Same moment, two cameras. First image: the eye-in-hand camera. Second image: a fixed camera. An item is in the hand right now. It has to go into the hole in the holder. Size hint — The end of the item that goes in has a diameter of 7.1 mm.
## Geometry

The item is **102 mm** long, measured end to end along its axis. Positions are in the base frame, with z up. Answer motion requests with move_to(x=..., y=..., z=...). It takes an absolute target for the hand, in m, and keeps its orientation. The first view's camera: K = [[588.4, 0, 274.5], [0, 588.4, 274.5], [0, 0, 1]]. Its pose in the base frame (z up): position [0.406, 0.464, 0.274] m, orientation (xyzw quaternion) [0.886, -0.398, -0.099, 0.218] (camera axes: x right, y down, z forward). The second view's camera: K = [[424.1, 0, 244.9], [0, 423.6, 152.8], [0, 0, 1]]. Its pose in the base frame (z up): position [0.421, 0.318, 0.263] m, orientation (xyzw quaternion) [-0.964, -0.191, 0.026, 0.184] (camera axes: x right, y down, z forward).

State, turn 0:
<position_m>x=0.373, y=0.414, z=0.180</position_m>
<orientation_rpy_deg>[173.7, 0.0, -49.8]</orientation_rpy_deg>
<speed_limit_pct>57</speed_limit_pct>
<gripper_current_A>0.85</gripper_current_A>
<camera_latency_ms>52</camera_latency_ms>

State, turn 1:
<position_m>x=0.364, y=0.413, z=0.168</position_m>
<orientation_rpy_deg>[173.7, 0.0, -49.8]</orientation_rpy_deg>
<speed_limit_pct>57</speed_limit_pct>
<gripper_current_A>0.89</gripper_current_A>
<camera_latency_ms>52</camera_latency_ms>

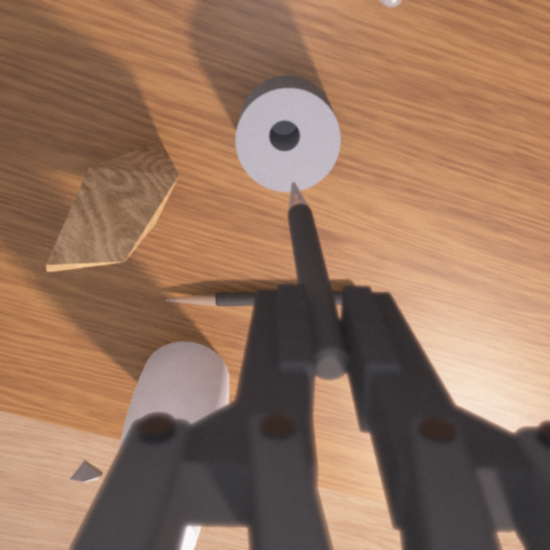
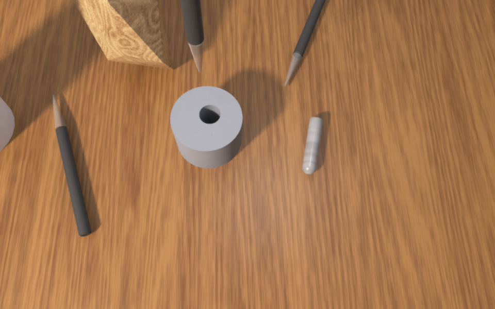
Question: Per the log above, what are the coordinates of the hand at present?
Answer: x=0.364, y=0.413, z=0.168
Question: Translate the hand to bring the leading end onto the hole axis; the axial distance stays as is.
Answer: move_to(x=0.364, y=0.416, z=0.168)
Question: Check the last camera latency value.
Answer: 52 ms
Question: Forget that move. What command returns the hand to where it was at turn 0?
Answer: move_to(x=0.373, y=0.414, z=0.180)
